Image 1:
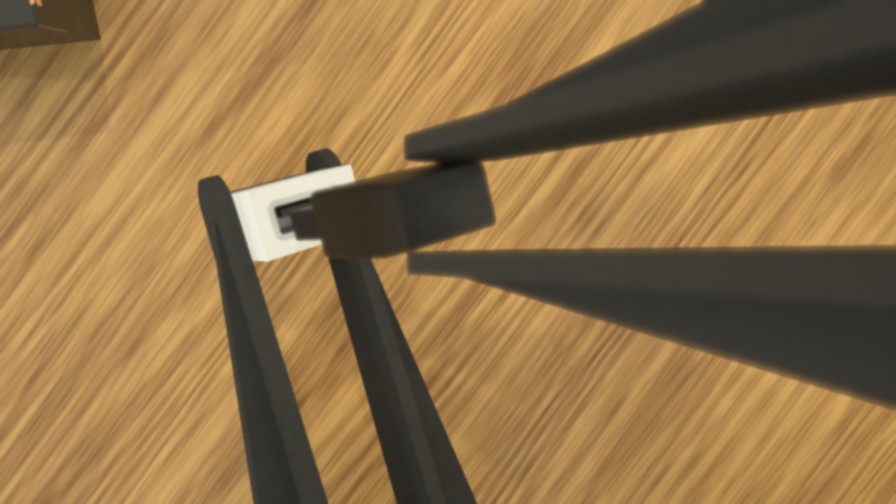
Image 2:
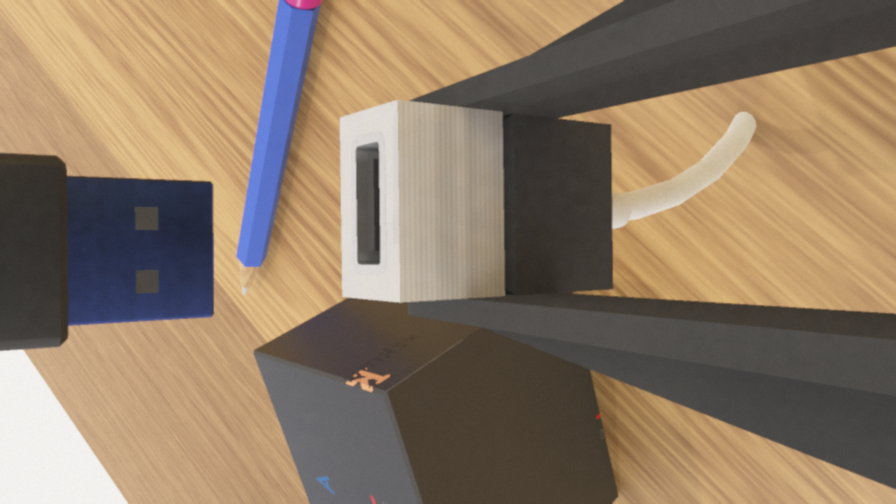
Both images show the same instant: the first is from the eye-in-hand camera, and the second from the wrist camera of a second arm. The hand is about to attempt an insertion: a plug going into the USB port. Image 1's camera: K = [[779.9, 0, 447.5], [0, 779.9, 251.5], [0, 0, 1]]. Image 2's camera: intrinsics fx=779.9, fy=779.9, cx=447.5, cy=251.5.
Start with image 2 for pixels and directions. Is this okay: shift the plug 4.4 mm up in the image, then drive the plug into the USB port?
Yes. It's already straight, so go ahead.
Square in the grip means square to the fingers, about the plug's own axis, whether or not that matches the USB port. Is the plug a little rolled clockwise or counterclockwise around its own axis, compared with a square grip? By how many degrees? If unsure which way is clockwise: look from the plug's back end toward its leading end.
Counterclockwise, 14°
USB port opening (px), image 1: [310, 211]
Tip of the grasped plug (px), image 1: [328, 217]
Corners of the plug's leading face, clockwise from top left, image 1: [288, 212], [359, 193], [366, 221], [295, 241]
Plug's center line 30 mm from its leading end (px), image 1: [431, 206]
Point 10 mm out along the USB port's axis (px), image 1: [334, 209]
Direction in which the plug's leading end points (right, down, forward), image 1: [-0.54, 0.00, 0.84]
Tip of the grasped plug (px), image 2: [206, 248]
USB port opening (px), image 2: [368, 204]
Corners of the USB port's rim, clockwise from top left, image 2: [355, 146], [379, 141], [381, 265], [357, 264]
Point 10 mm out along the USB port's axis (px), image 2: [276, 202]
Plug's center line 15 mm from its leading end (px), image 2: [17, 250]
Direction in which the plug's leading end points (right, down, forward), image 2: [0.83, -0.01, 0.56]
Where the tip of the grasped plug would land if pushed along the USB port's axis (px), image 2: [369, 246]
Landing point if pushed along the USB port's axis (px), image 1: [287, 219]
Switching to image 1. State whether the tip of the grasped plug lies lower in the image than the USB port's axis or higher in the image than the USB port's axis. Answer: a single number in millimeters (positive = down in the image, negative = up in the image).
1.1
